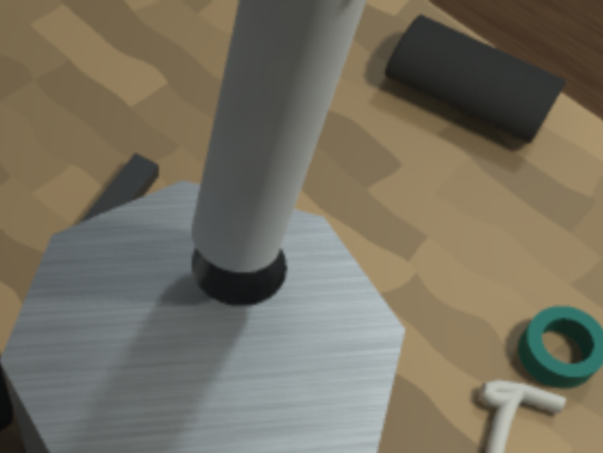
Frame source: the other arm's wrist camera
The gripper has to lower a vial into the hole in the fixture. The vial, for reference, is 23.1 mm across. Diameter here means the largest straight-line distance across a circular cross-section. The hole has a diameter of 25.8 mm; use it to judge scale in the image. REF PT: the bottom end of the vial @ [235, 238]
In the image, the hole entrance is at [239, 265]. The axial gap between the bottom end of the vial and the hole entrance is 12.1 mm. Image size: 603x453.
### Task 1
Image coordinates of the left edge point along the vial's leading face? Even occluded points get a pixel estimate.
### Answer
[195, 230]
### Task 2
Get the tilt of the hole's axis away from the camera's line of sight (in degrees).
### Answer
37
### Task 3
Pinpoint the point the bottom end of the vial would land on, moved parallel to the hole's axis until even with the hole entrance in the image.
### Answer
[231, 268]
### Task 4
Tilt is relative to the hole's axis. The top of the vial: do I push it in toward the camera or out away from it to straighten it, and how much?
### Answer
In toward the camera, 5 degrees
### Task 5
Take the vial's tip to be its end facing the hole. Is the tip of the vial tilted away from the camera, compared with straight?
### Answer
No
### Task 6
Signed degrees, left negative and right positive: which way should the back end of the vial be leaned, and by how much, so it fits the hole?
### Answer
-5°
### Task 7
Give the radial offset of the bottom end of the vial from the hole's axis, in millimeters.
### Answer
2
